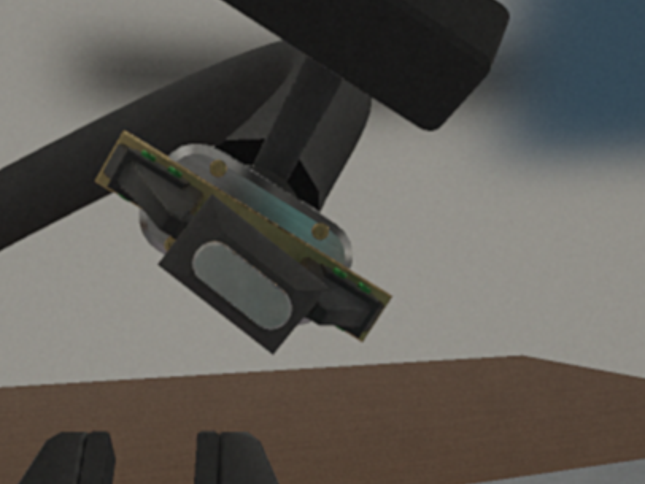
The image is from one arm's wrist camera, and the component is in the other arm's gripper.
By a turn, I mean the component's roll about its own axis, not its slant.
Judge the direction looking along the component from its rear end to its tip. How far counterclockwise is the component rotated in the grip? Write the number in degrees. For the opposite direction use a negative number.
7
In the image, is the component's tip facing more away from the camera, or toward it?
Toward
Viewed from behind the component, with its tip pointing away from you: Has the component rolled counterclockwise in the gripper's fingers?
Yes
